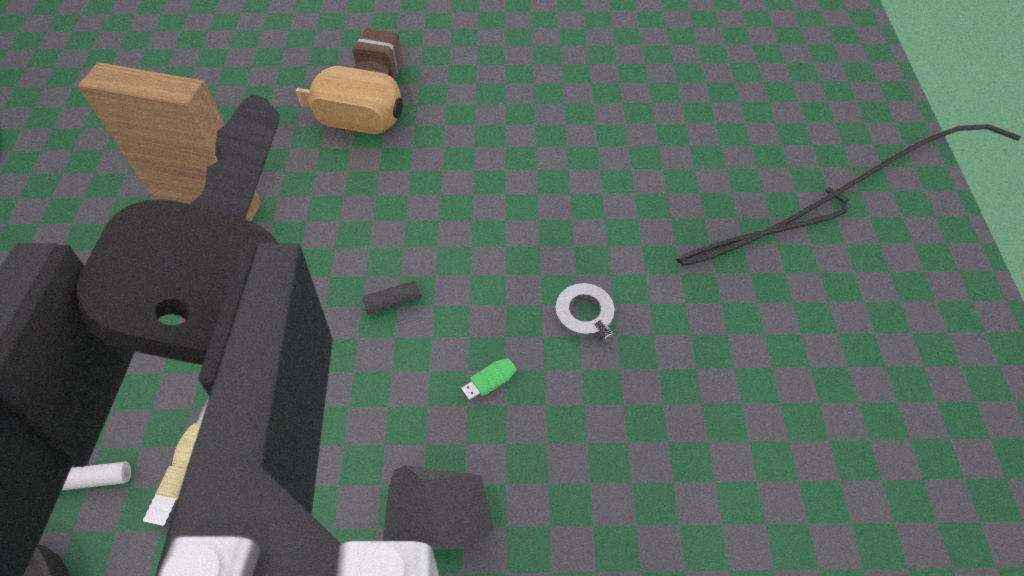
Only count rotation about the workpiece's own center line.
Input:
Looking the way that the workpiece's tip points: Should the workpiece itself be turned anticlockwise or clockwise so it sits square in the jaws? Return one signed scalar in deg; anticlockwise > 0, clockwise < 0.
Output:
23
